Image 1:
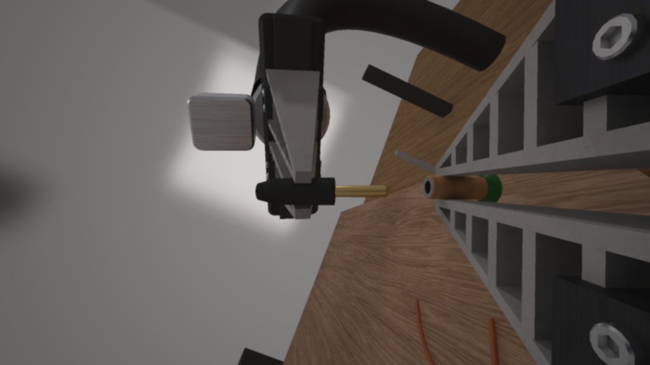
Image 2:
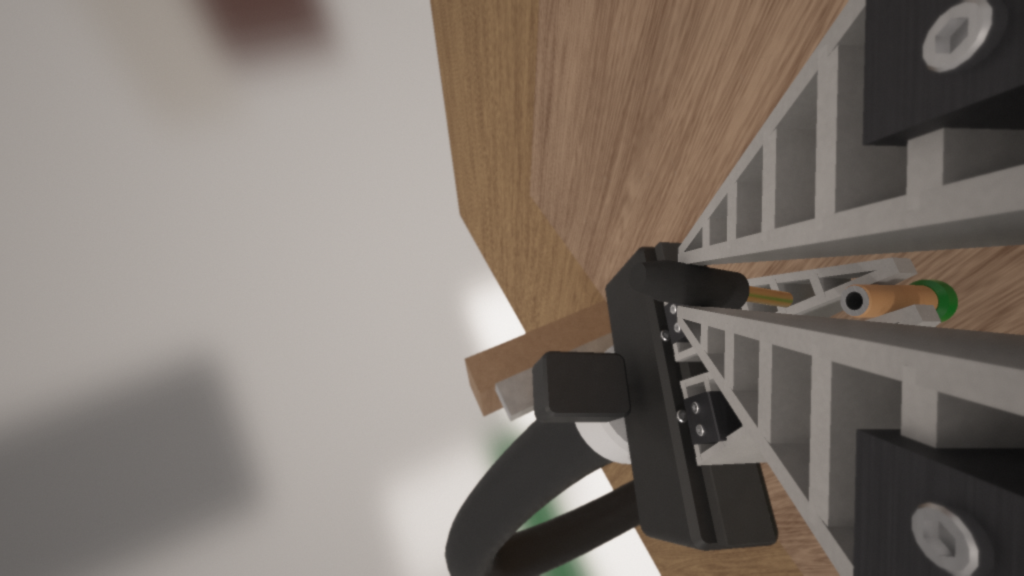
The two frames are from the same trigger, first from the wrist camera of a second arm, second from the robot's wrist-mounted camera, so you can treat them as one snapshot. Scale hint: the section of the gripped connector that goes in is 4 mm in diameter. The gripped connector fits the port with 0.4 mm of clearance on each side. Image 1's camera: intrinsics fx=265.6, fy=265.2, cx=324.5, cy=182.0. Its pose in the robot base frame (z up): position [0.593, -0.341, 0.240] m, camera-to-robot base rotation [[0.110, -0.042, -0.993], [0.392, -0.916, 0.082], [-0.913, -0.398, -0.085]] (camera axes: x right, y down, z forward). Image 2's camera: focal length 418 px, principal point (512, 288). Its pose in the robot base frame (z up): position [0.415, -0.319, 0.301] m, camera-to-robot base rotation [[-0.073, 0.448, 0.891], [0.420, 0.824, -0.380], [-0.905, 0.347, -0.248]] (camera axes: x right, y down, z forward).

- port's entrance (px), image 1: (427, 187)
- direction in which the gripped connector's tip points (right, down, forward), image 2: [0.94, 0.12, 0.31]
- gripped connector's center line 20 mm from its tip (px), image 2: (726, 290)
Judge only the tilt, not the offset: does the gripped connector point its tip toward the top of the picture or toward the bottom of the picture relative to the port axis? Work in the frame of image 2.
down
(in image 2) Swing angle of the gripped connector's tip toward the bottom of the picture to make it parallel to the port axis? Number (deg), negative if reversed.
-6
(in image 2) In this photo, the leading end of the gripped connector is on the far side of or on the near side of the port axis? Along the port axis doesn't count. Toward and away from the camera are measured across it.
far side
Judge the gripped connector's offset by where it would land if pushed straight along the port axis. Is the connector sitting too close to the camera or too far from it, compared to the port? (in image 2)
Too far
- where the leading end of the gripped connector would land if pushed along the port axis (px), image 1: (432, 192)
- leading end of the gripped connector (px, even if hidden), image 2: (787, 300)
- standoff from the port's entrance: 15.3 mm
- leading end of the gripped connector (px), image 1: (387, 191)
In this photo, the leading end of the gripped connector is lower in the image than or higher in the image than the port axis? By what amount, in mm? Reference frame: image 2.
0.1 mm higher
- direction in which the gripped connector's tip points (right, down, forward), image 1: [0.99, -0.01, -0.16]
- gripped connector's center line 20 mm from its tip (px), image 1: (328, 191)
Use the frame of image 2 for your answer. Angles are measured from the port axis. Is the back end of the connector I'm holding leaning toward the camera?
Yes.
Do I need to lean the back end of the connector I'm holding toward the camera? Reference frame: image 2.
No.
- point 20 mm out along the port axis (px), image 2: (782, 300)
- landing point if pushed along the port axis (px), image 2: (840, 300)
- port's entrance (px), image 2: (854, 300)
